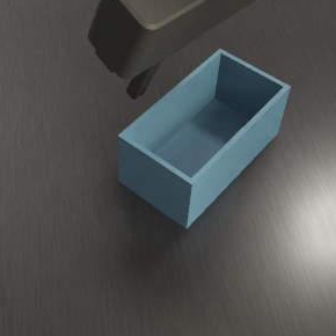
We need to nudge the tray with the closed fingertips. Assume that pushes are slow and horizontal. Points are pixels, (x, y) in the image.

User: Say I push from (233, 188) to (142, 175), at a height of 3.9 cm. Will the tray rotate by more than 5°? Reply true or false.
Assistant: true
